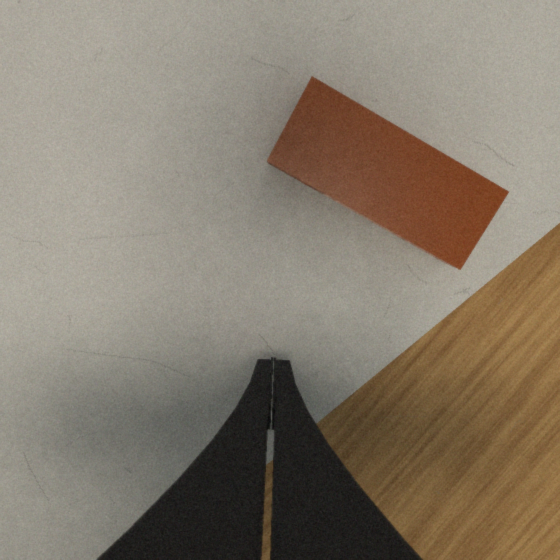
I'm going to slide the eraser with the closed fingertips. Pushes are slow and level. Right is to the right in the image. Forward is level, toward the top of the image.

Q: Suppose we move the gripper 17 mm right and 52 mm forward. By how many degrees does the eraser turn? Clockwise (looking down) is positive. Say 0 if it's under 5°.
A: 26

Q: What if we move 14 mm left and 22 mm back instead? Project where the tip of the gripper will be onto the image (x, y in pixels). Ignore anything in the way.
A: [222, 448]
